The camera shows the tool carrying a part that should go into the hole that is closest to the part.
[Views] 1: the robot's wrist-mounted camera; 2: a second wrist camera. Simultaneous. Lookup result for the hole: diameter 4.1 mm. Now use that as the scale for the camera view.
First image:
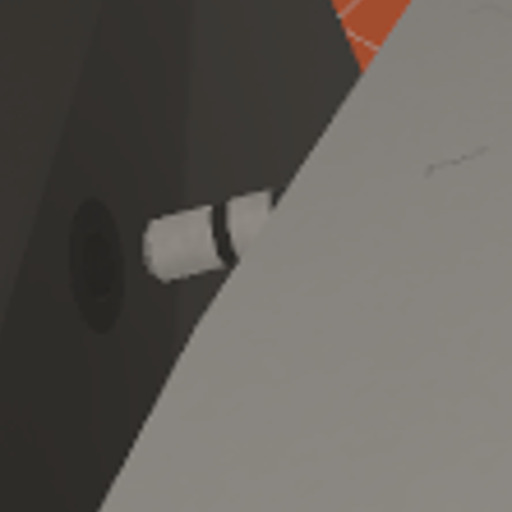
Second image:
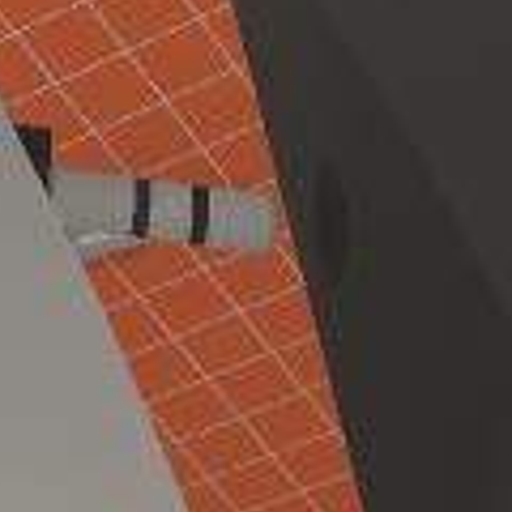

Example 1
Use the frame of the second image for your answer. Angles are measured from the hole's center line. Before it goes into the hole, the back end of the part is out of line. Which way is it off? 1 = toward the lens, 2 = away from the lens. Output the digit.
2
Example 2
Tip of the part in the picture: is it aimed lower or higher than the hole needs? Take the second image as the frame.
lower
